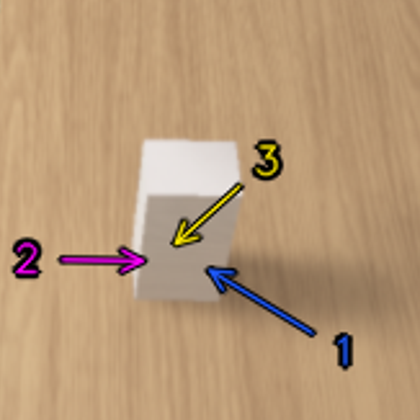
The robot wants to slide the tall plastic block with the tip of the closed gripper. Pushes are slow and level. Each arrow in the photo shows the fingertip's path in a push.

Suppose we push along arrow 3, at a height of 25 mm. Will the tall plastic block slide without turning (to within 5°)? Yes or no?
No
